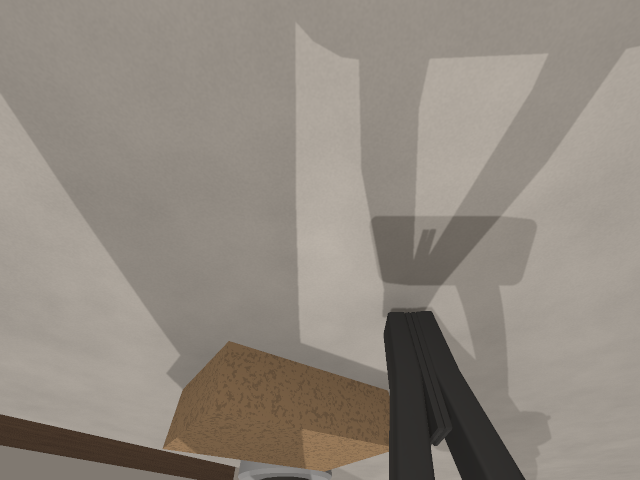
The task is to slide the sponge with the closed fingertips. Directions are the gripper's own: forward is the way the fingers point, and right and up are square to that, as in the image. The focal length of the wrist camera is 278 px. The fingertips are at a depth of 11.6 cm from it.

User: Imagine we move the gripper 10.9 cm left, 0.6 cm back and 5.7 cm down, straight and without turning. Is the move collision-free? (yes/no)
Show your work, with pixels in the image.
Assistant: Path of the gripper's tip: [406, 323] to [189, 398]
Height above the table: 0.6 cm to 1.2 cm
After 5.8 cm, a finger hits the sponge at [264, 421].
Answer: no
